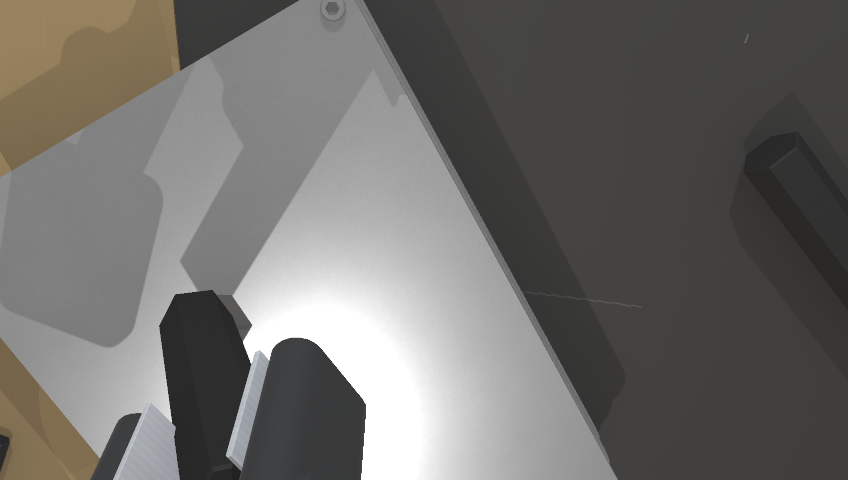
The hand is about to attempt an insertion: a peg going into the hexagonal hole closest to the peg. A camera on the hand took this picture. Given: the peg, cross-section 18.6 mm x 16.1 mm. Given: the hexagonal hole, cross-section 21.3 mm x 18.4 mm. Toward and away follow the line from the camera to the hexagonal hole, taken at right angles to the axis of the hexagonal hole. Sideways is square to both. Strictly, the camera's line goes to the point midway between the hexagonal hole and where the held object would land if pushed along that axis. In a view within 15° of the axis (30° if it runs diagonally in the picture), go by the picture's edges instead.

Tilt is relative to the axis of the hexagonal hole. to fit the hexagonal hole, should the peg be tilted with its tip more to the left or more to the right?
right
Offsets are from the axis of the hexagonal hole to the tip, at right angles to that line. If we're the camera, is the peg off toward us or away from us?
toward us
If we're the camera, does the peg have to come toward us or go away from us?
away from us
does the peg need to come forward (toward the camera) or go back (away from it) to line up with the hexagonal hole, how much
back, 5.5 mm
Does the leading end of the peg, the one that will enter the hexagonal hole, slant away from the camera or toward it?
away
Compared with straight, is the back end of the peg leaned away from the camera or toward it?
Toward the camera
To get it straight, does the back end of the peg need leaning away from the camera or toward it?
Away from the camera
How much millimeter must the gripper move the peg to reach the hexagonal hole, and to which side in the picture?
4.8 mm to the right
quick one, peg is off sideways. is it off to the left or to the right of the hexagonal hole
to the left
